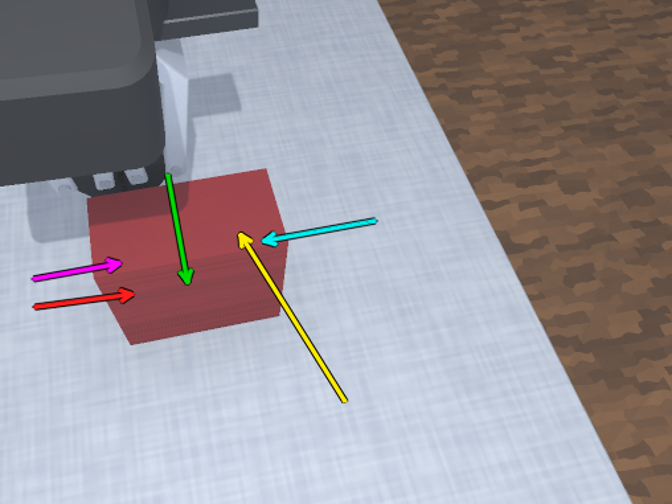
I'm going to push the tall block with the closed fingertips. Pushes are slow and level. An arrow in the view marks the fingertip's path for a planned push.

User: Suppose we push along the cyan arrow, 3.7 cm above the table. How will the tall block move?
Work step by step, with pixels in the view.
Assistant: The push goes from (374, 220) to (264, 240).
In the view, it goes mostly left.
The center of mass is at (193, 263). Projected to the push's height, it's at (191, 254).
The push's line passes through the center of mass.
Pushing left, through the center of mass, slides it with almost no turn.
Answer: It slides along with almost no turn.
